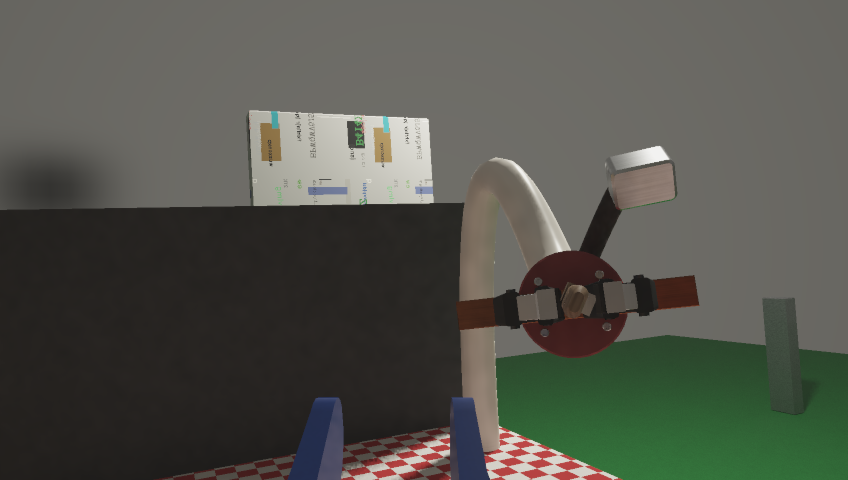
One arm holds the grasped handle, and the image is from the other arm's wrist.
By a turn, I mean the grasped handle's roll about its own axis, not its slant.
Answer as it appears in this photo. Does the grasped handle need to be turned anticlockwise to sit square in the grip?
Yes
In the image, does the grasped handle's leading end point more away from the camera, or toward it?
Toward
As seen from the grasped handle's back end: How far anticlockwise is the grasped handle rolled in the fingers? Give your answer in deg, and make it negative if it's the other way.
+29.8
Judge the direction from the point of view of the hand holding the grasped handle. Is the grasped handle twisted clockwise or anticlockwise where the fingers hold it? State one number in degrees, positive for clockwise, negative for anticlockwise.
-29.8
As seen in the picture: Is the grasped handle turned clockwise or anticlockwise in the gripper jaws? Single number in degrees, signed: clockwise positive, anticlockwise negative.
+29.8
